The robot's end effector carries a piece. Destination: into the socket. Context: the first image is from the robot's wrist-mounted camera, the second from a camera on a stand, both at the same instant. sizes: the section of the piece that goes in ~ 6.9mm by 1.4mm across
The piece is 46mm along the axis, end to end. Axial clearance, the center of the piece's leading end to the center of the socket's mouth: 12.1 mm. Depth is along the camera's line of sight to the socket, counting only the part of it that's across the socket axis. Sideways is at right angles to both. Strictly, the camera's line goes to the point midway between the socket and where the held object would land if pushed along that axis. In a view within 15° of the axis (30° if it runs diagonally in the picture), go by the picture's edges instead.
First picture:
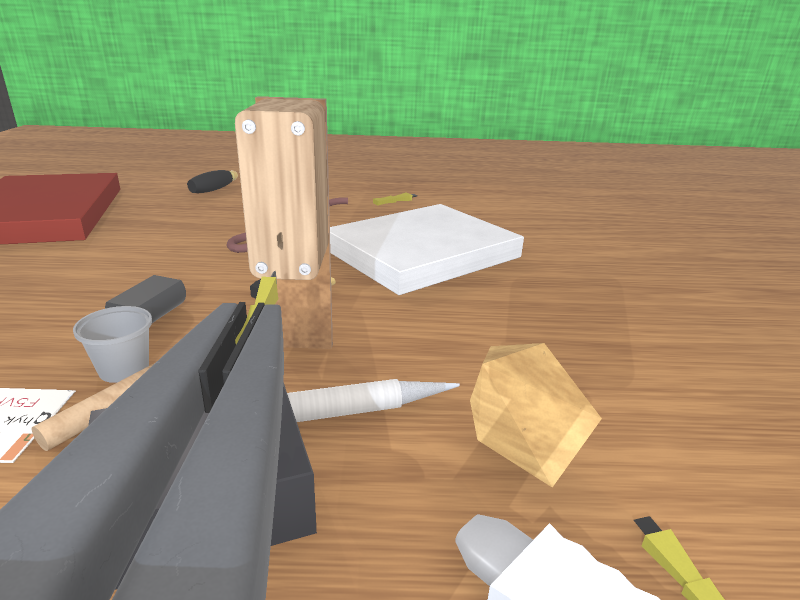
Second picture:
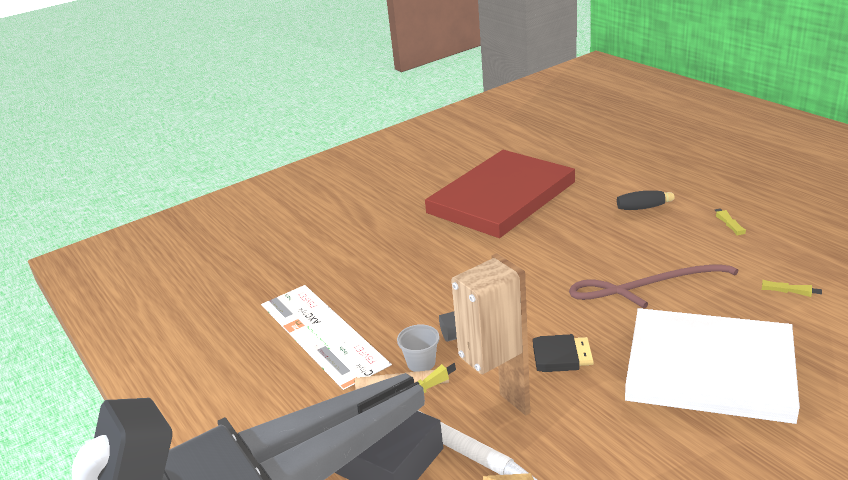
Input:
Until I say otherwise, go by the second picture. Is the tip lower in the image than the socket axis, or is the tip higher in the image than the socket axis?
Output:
lower
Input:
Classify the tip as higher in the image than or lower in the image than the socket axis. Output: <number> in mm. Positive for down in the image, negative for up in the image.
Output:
7.4
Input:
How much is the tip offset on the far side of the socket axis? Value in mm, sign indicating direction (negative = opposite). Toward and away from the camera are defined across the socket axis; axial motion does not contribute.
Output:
7.7
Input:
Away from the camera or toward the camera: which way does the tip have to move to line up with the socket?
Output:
toward
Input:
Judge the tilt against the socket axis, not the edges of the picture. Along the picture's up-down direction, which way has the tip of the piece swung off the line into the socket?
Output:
Upward
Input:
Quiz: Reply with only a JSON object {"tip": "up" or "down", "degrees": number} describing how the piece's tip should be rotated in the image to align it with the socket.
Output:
{"tip": "down", "degrees": 4}
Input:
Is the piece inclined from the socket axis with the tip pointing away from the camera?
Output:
no
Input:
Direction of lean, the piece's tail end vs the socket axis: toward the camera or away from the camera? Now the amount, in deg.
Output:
away, 6°
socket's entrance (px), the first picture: [279, 241]
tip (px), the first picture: [274, 277]
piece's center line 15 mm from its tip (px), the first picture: [265, 298]
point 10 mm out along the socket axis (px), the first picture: [274, 250]
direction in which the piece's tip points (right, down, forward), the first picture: [0.05, -0.57, 0.82]
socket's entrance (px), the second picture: [468, 346]
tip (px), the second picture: [454, 365]
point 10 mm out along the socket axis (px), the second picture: [456, 352]
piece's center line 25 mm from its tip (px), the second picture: [424, 384]
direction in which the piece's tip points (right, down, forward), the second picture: [0.82, -0.45, 0.36]
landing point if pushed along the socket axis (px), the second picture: [469, 358]
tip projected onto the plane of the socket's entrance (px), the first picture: [280, 265]
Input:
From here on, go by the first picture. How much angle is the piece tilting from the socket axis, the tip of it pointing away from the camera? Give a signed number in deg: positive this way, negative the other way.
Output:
-7
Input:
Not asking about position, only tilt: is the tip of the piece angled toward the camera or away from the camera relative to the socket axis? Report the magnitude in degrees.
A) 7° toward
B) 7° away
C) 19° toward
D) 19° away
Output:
A
